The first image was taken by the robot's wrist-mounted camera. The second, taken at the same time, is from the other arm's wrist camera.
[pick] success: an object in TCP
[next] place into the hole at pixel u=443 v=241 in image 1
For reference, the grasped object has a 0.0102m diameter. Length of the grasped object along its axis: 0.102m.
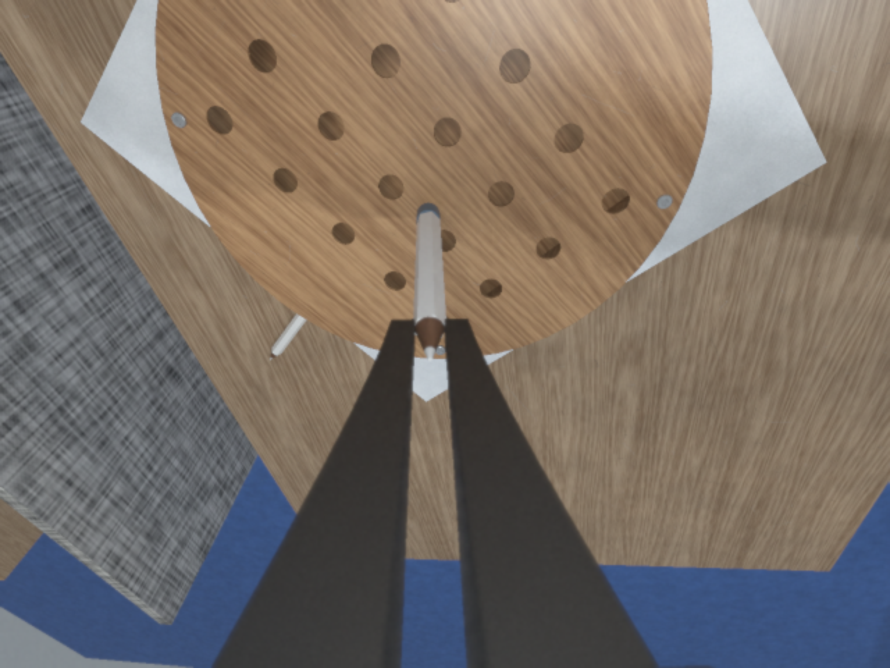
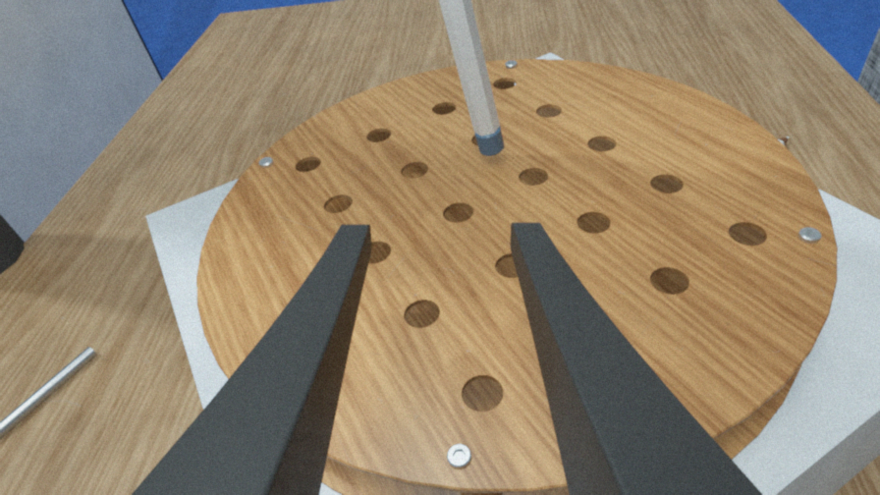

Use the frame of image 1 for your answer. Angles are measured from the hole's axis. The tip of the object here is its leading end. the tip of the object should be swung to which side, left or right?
right
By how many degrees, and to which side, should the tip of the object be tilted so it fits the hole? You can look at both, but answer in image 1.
7° to the right
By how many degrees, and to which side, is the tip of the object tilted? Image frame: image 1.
7° to the left
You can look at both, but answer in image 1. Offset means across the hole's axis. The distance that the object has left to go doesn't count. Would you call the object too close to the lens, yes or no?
Yes
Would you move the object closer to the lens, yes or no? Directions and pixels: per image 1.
No
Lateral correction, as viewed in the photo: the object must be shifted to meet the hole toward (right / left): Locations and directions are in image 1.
Right
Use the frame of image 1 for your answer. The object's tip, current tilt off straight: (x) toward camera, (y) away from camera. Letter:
y
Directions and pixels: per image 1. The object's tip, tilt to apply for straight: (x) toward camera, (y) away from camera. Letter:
x
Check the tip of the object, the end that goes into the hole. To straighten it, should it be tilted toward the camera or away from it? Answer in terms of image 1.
Toward the camera
